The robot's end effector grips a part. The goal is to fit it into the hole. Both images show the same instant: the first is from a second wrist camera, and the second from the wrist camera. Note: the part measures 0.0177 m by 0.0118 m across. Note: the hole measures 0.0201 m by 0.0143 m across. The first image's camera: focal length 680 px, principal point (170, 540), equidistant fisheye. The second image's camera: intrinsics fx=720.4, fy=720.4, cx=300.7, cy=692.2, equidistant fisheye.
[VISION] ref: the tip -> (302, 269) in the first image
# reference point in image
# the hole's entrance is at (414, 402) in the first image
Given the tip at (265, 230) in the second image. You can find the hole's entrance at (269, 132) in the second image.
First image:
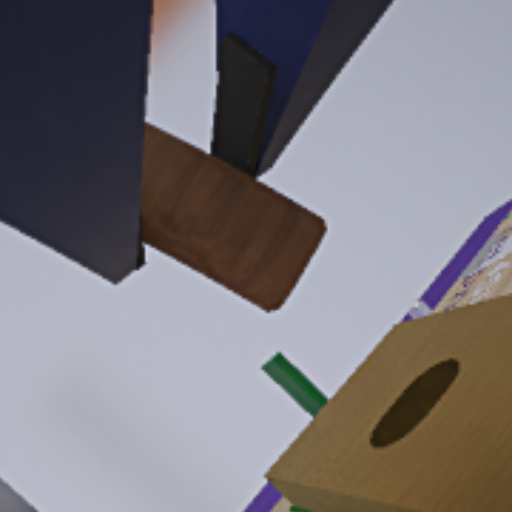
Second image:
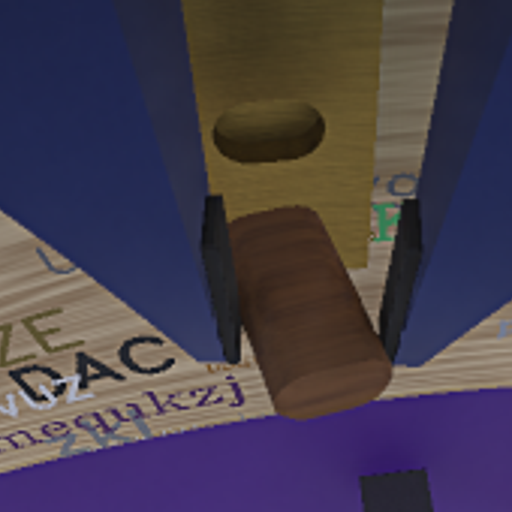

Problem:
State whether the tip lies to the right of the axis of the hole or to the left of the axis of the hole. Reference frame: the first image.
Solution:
right

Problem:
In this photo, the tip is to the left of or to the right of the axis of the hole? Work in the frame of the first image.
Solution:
right

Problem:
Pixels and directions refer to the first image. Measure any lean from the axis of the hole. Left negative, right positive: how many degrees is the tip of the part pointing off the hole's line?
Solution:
14°

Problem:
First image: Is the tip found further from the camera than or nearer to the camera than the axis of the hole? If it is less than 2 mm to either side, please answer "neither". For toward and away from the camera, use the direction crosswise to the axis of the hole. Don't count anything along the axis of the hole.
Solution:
further

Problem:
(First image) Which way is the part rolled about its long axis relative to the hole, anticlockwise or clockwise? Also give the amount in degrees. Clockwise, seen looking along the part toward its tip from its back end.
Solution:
2° clockwise

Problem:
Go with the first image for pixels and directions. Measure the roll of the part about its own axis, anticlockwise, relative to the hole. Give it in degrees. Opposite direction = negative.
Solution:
-2
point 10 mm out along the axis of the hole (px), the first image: (373, 356)
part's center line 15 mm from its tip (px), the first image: (217, 219)
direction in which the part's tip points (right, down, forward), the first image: [0.87, 0.48, 0.11]
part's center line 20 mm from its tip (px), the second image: (305, 321)
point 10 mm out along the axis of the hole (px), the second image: (273, 160)
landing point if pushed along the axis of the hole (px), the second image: (254, 144)
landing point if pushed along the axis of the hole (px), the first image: (416, 390)
